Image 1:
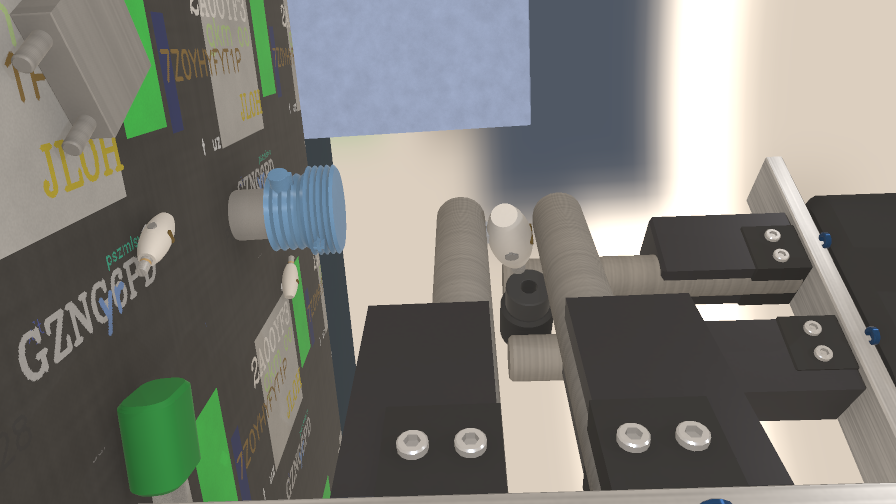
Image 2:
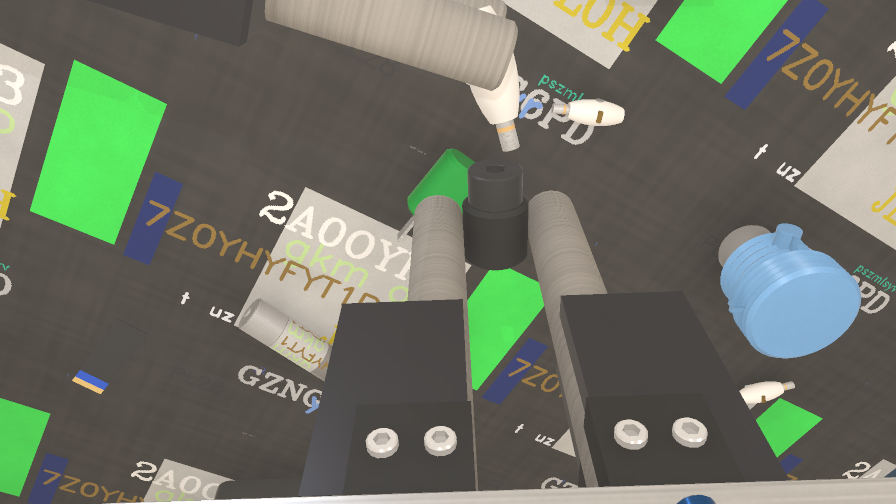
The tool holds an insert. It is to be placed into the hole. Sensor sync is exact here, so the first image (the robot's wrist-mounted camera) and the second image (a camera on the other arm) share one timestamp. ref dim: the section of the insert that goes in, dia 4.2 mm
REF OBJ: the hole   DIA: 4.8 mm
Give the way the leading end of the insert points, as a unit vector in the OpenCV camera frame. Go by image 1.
[0.21, 0.42, 0.88]
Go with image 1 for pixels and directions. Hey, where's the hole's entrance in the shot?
(528, 286)
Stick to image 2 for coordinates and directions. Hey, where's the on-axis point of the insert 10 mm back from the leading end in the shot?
(500, 107)
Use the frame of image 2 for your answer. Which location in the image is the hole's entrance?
(495, 168)
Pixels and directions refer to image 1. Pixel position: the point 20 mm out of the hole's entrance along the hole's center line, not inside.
(531, 241)
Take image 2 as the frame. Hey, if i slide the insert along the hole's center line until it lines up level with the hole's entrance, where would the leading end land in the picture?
(510, 163)
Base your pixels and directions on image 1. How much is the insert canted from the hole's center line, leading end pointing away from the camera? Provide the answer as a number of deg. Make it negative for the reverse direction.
14.8
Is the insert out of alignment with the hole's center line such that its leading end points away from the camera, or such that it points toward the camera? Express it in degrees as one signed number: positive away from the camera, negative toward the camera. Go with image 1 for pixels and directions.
14.8
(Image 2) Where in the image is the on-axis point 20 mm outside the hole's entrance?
(494, 84)
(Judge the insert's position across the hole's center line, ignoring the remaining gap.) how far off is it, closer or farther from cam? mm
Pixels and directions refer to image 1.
farther, 3.6 mm
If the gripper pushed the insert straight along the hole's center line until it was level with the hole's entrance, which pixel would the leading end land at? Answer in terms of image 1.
(518, 275)
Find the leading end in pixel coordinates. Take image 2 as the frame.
(511, 148)
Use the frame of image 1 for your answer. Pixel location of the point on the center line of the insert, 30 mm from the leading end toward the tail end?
(505, 219)
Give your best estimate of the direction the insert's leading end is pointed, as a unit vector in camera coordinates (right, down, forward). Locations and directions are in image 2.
[0.27, 0.90, 0.35]
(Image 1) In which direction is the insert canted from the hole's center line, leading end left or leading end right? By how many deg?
Right, 7.0 deg
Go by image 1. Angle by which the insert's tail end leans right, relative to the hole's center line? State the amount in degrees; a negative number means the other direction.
-7.0
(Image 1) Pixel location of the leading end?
(518, 267)
